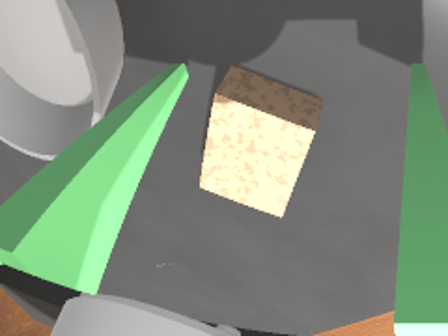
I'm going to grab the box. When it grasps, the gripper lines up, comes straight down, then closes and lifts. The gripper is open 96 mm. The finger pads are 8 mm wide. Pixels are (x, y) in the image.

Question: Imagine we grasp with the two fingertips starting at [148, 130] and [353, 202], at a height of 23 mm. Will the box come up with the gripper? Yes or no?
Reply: No
